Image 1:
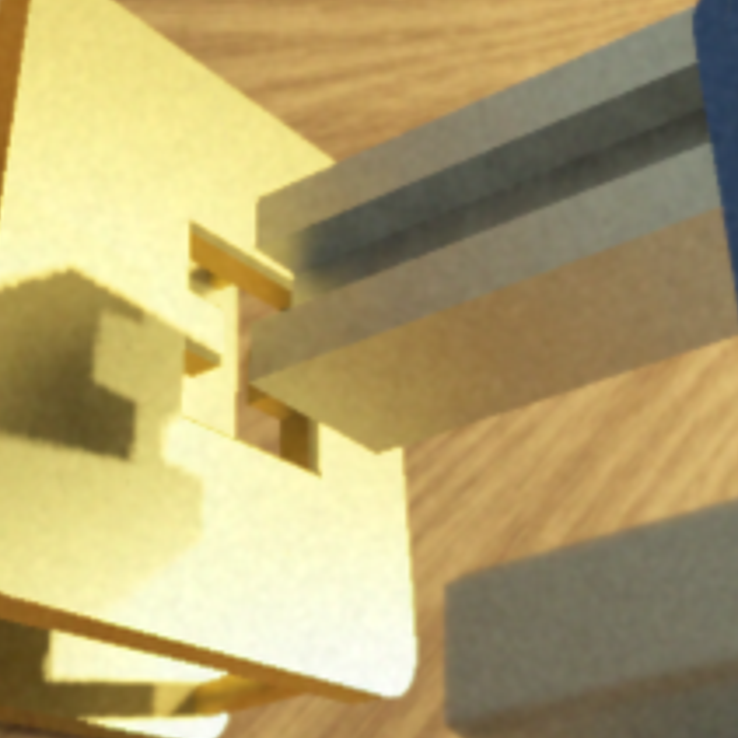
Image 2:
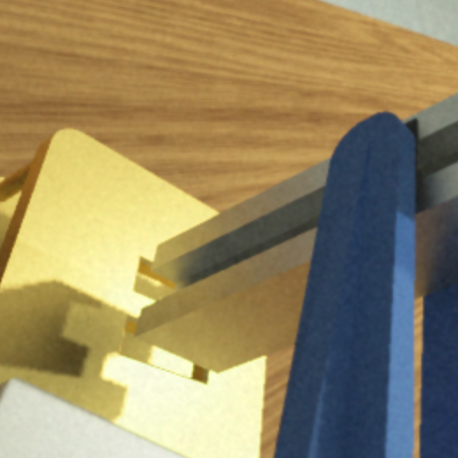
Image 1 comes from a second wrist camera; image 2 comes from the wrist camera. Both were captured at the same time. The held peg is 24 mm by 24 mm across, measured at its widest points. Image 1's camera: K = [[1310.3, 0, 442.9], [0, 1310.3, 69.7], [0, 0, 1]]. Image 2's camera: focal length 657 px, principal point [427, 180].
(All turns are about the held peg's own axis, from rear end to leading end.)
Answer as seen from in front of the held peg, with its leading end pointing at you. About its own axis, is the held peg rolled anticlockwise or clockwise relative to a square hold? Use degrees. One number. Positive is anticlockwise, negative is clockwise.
-6
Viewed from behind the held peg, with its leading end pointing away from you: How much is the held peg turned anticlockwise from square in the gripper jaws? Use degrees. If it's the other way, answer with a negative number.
6
